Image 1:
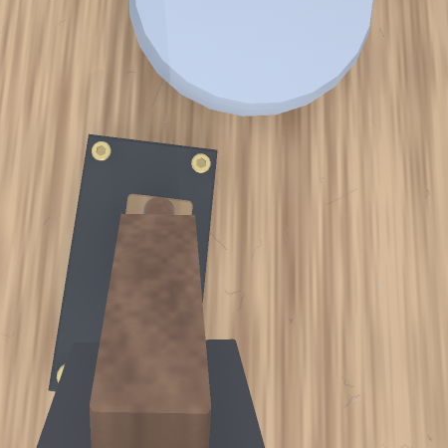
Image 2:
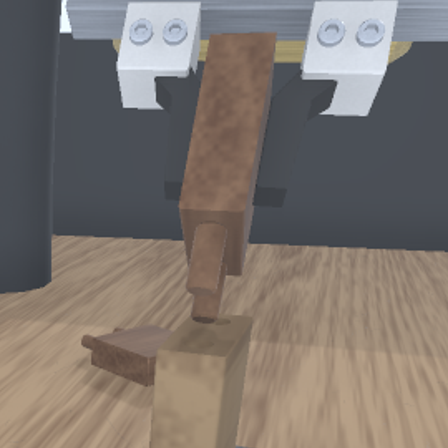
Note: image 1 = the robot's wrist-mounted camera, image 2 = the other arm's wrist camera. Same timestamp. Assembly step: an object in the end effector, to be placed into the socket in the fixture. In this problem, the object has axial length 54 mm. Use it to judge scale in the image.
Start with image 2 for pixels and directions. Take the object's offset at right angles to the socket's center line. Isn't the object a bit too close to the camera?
Yes

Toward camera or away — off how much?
6.6 mm toward the camera.

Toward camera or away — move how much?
6.6 mm away from the camera.

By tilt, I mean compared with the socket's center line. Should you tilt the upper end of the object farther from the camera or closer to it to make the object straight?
closer

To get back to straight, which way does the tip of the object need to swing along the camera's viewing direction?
Away from the camera

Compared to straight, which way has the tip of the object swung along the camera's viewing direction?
Toward the camera

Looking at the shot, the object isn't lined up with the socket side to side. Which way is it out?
Left

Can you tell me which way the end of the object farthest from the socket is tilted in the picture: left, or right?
Right
